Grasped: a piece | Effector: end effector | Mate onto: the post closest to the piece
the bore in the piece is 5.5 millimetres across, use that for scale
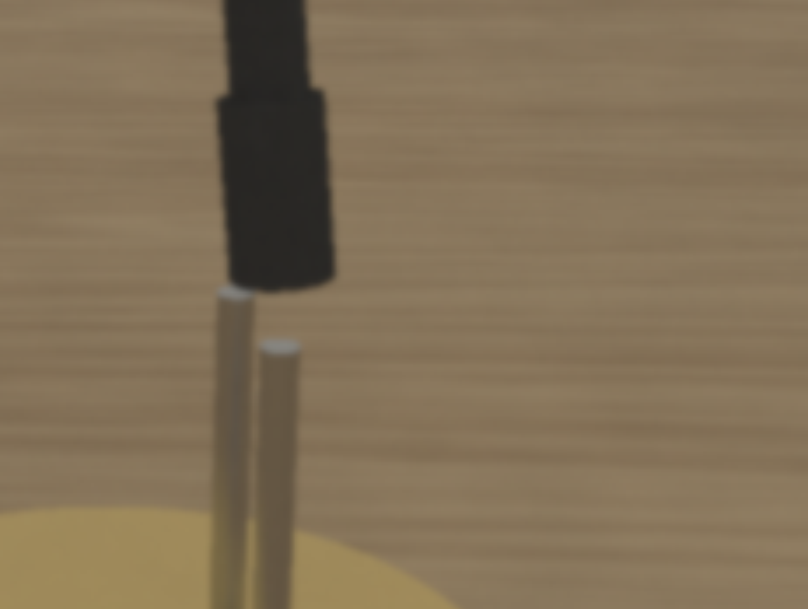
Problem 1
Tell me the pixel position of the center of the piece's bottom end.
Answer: (282, 279)
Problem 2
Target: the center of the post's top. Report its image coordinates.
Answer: (280, 346)
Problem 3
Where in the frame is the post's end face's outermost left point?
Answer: (259, 345)
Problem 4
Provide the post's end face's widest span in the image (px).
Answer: 41 px
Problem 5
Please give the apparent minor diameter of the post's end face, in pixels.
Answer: 15 px
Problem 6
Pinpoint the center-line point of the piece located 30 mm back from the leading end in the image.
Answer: (266, 33)
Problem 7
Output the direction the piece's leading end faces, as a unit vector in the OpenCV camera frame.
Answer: [0.09, 0.97, 0.24]
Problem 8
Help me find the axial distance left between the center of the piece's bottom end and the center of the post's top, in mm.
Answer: 9 mm
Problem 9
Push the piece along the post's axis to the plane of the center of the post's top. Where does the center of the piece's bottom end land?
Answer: (280, 346)
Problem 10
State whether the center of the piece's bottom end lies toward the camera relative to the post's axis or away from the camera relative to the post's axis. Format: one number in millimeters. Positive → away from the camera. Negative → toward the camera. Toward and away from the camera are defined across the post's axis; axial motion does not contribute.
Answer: 0
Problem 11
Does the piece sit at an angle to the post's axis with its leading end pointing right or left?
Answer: right
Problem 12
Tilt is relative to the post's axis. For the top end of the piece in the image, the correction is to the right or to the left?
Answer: right
